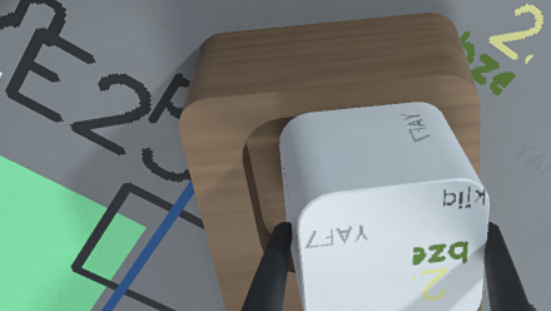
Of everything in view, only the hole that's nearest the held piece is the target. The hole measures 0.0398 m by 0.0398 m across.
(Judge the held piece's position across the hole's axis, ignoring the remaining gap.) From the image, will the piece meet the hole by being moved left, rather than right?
Yes
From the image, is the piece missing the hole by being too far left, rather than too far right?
No
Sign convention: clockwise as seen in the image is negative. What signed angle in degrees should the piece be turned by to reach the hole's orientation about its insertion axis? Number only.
4
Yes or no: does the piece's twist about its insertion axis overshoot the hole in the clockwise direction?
Yes
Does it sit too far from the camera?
No.
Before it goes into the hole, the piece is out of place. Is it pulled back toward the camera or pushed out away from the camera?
Pulled back
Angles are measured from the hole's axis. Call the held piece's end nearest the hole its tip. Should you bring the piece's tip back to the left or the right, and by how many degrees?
The right, 8°
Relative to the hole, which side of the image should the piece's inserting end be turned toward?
Right
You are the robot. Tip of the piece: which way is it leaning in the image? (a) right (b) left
b
